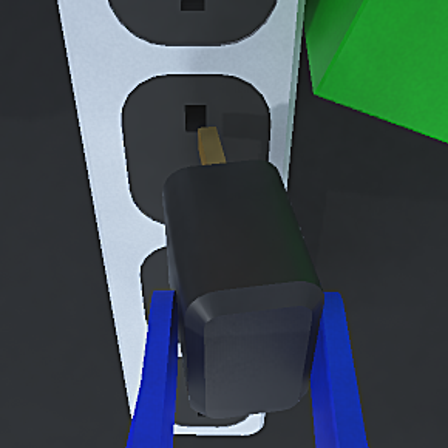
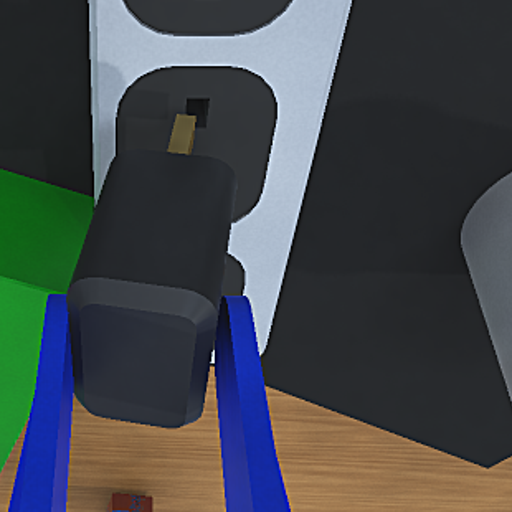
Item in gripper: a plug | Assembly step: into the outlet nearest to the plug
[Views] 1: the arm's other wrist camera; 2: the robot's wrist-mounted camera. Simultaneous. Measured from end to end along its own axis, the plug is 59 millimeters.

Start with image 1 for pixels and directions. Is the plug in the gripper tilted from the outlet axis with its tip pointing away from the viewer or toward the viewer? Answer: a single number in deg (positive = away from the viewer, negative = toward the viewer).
0
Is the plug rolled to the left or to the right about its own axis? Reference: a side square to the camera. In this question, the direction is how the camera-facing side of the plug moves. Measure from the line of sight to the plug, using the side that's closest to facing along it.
Right
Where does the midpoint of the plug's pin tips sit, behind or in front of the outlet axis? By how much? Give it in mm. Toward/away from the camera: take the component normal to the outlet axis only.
0.7 mm behind
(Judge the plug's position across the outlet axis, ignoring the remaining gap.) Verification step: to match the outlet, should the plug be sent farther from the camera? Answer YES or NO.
NO
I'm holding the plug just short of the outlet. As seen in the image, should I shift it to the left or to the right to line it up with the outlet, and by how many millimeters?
To the left, 2.9 mm
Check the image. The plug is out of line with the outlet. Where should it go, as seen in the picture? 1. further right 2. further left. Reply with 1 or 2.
2
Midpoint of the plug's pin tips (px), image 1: [207, 177]
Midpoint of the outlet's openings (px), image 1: [196, 158]
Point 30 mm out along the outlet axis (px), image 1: [191, 239]
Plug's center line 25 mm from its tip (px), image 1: [224, 246]
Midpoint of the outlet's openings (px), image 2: [192, 155]
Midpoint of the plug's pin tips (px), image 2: [181, 169]
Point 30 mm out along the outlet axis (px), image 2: [200, 243]
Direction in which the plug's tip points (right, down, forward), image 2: [0.21, -0.75, 0.63]
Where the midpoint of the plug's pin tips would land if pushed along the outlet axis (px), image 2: [180, 152]
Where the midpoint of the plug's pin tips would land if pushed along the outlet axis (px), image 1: [208, 161]
